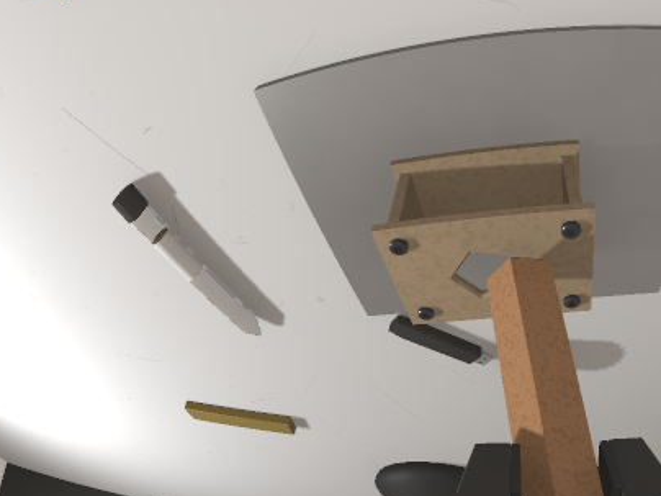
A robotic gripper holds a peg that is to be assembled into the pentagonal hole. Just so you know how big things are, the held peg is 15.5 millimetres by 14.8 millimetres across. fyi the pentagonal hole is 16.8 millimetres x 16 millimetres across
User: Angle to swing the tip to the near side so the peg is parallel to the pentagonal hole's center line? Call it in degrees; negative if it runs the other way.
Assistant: -7

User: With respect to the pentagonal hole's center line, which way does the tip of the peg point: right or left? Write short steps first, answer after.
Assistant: Tip at (520, 272)
50 mm back along its center line: (561, 484)
If it were straight, that would be at (528, 480)
The difference has a component of 36.5 px right
At about 5.33 px/mm, that's 36.5 / 5.33 = 6.8 mm
Its tail end leans asin(6.8 / 50) = 8° that way, so its tip points left
Answer: left

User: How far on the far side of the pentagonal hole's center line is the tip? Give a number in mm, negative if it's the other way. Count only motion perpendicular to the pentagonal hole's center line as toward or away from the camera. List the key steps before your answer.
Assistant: Tip at (520, 272), pentagonal hole at (487, 275)
Gap along the axis ≈ 4.6 mm
Pushed straight in, it lands at (519, 258)
Its miss has a component of 16.2 px to the near side
Scale that way ≈ 2.74 px/mm
Offset = 16.2 / 2.74 = 5.9 mm
Answer: -5.9

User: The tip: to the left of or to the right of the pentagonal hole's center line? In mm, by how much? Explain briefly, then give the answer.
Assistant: Tip at (520, 272), pentagonal hole at (487, 275)
Gap along the axis ≈ 4.6 mm
Pushed straight in, it lands at (519, 258)
Its miss has a component of 32.2 px right
Scale that way ≈ 4.02 px/mm
Offset = 32.2 / 4.02 = 8.0 mm
Answer: right, 8.0 mm
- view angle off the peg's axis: 56°
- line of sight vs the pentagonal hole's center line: 48°
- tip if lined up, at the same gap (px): (487, 288)
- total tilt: 11°
